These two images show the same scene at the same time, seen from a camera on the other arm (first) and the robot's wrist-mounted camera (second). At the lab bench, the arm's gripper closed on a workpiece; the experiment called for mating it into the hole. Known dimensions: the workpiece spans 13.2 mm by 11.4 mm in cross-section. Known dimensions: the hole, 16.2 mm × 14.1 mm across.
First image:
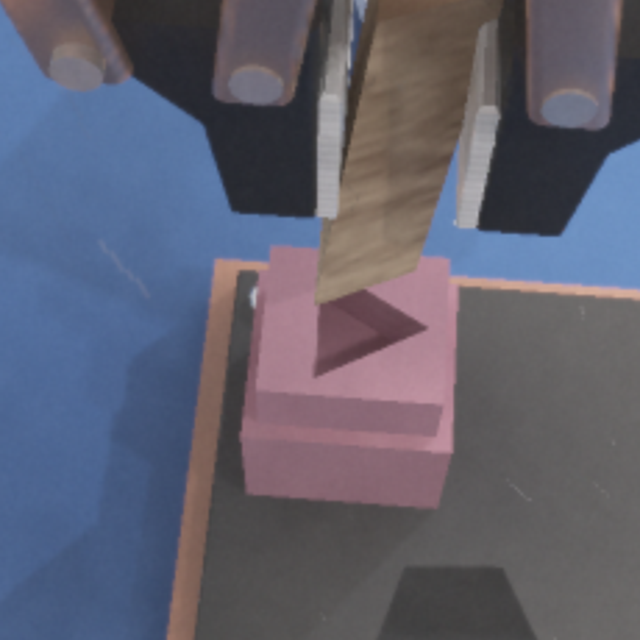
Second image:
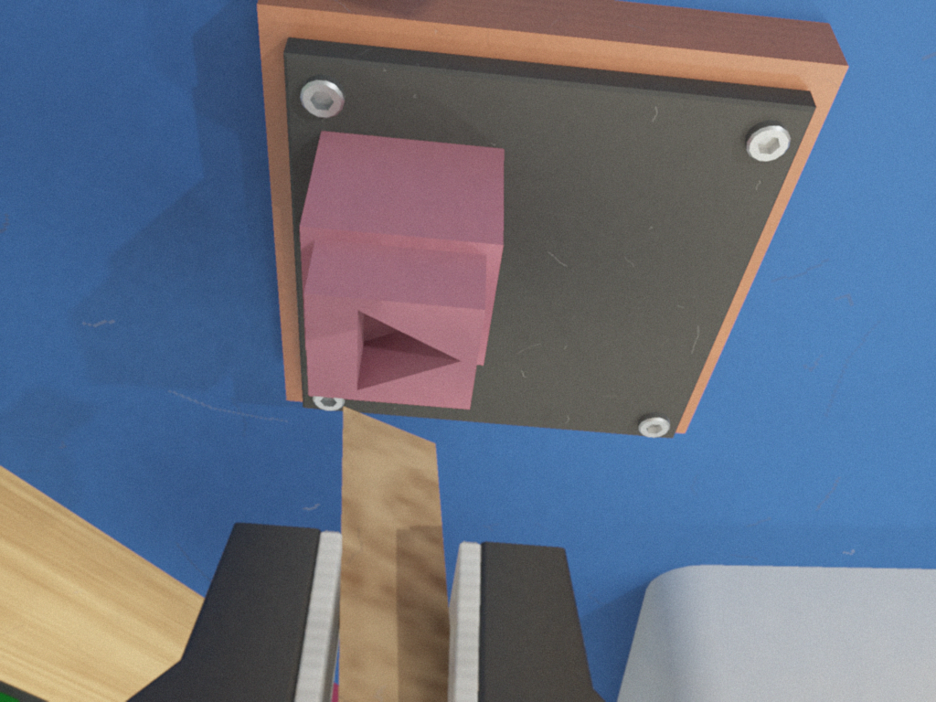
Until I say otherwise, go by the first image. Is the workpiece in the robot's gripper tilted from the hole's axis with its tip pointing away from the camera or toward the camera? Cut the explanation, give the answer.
toward
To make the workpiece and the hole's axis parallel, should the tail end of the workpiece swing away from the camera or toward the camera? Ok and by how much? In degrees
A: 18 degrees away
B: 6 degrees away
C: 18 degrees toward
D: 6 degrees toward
D
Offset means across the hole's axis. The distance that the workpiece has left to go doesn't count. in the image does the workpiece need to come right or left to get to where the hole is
right
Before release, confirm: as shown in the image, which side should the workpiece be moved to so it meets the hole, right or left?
Right
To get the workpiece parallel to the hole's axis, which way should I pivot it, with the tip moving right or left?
right
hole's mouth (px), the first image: [355, 322]
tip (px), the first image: [350, 262]
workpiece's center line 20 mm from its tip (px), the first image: [378, 152]
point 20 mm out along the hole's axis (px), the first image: [361, 242]
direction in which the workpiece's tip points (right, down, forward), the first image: [-0.13, 0.52, 0.84]
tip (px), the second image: [374, 443]
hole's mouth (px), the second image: [392, 355]
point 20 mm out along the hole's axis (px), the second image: [378, 479]
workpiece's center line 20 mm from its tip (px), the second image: [376, 582]
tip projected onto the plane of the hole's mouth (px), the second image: [384, 353]
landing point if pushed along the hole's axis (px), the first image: [347, 321]
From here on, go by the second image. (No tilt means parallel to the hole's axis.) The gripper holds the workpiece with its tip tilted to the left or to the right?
The tip is tilted to the left.
